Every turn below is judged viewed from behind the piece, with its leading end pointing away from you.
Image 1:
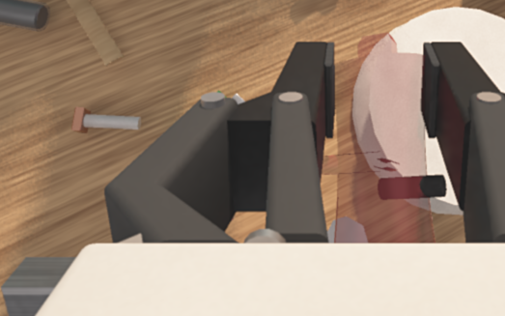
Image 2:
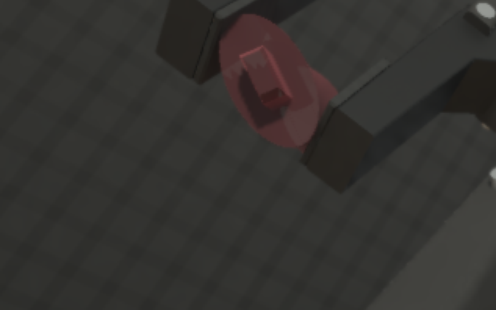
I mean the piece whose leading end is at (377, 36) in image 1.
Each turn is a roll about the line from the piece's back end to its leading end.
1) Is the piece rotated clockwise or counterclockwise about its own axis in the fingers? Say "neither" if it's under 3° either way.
Counterclockwise
